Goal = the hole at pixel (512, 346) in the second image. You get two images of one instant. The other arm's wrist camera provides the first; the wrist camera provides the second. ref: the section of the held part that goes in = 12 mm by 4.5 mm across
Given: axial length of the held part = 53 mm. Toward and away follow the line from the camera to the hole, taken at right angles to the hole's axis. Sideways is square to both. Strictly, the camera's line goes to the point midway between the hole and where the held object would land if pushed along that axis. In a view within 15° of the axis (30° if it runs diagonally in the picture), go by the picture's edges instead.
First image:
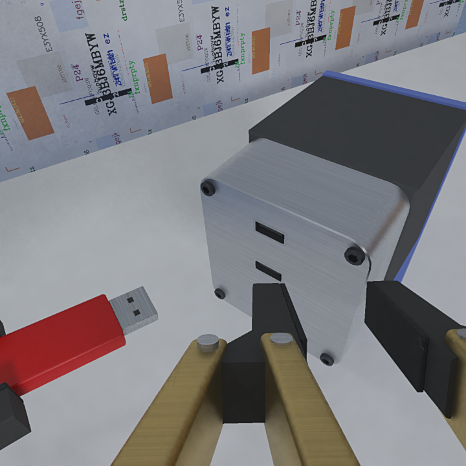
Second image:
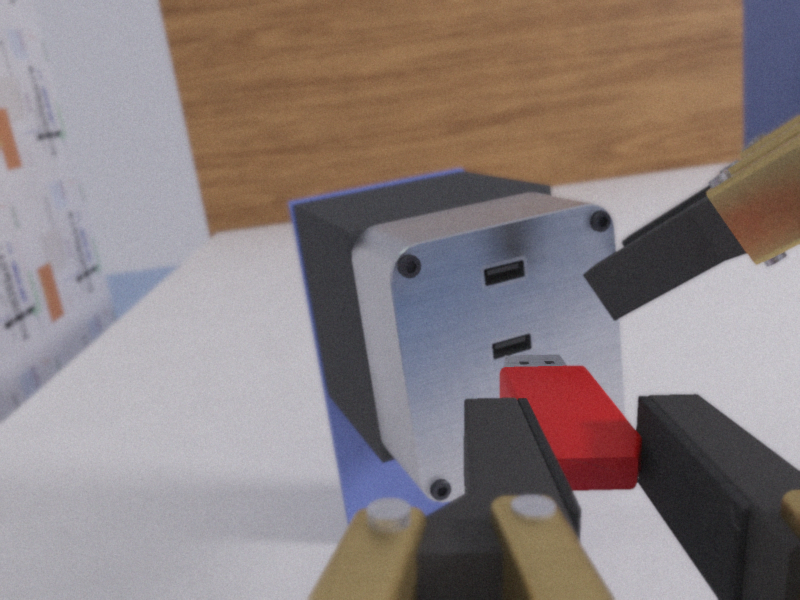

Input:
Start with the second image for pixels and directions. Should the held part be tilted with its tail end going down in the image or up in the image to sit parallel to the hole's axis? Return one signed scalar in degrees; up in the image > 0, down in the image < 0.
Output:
10

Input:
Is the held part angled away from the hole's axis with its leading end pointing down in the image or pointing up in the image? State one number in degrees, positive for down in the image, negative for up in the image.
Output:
-10

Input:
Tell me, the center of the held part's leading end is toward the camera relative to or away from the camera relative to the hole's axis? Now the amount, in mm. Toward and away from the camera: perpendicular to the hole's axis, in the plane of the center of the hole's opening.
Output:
22.8 mm toward

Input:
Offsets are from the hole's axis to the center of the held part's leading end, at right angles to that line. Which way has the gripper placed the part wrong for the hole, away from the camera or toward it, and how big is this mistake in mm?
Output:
Toward the camera, 22.8 mm.

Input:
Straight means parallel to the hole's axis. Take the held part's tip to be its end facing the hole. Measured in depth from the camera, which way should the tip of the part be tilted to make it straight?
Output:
Toward the camera

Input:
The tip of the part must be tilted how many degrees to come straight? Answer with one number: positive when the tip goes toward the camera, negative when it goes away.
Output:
+18°

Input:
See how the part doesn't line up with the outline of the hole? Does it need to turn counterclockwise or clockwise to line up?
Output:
counterclockwise

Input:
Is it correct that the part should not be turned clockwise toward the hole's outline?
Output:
Yes
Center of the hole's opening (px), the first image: (268, 271)
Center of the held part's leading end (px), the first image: (150, 302)
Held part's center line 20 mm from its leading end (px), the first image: (90, 329)
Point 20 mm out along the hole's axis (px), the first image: (238, 305)
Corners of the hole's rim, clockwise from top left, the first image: (255, 260), (281, 274), (281, 282), (255, 268)
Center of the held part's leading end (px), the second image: (531, 364)
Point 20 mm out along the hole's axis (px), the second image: (550, 368)
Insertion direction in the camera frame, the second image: [-0.36, -0.23, 0.90]
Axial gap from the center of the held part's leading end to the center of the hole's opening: 43.4 mm
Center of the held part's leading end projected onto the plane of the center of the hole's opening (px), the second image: (447, 315)
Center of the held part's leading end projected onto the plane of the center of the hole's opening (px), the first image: (230, 227)

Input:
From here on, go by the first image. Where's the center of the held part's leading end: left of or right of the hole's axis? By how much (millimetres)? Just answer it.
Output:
22.5 mm left

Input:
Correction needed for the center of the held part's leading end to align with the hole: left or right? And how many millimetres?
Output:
22.5 mm right

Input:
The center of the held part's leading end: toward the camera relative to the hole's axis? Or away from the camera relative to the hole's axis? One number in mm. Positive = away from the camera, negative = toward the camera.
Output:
-3.4

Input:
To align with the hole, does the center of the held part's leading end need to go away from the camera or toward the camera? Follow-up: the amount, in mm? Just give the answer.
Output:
3.4 mm away
